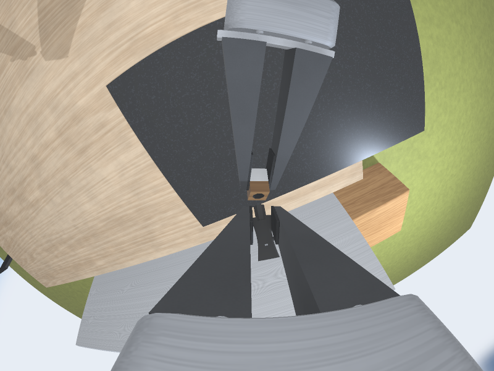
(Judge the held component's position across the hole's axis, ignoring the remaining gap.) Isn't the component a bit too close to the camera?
Yes
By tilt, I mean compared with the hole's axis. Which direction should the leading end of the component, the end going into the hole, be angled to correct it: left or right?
right
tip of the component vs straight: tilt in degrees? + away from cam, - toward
-6°
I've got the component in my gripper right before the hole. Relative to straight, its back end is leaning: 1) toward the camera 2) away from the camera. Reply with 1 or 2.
2
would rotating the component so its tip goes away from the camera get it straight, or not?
yes
